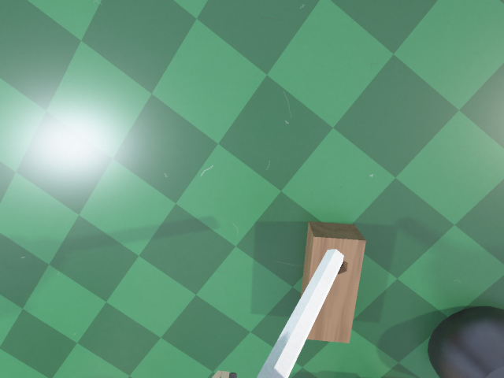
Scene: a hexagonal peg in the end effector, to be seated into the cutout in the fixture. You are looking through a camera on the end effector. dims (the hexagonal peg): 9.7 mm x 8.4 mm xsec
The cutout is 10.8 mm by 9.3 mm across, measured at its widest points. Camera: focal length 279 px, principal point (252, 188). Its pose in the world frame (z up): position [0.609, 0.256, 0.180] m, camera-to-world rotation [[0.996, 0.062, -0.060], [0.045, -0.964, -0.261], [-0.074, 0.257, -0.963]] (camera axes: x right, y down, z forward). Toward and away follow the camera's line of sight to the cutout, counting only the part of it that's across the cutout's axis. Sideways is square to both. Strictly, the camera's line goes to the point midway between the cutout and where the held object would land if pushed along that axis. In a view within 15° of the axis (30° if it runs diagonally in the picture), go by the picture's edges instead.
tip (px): (335, 255)
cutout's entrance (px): (339, 266)
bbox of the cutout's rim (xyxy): [331, 259, 347, 274]
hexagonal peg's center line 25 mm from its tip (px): (316, 292)
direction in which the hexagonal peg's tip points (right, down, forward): [0.54, -0.49, 0.68]
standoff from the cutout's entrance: 23 mm
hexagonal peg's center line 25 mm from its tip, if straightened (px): (347, 284)
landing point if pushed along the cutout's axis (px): (326, 236)

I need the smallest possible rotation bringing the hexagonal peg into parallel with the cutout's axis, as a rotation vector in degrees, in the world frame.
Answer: [-19, 28, 0]

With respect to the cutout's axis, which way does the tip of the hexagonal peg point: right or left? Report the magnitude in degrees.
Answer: 34° right

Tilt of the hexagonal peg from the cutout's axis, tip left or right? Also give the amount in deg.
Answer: 34° right

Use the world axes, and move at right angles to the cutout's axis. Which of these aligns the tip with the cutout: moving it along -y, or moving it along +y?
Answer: -y

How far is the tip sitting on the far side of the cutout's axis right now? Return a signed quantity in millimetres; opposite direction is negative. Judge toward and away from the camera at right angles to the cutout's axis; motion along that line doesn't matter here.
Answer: -21

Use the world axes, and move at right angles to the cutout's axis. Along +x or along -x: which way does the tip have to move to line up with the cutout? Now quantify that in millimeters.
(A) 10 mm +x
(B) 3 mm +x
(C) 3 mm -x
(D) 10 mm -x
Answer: A

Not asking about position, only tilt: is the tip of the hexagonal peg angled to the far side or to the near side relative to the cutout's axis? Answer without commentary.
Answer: near side

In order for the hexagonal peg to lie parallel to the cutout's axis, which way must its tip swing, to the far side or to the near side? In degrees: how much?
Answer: 5° to the far side

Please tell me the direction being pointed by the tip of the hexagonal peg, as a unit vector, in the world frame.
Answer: [0.47, 0.32, -0.83]
